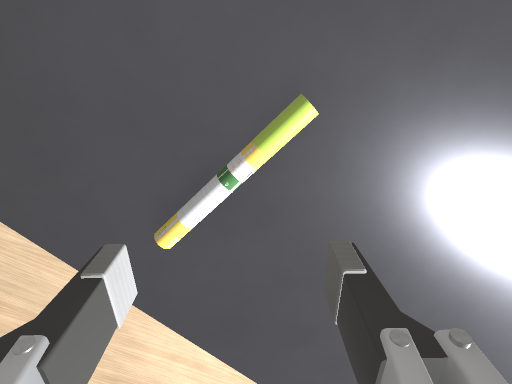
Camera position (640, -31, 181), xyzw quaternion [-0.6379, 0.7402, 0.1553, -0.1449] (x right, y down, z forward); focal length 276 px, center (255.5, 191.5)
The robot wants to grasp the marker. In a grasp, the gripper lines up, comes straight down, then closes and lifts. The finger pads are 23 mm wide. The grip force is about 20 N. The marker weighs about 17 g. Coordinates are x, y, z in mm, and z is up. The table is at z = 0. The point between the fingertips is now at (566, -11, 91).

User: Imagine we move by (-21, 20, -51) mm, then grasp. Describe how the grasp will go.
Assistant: The fingers miss it, and close on air.

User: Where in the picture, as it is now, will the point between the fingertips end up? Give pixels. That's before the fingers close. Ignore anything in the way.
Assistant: (209, 243)

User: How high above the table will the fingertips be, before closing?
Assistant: 40 mm
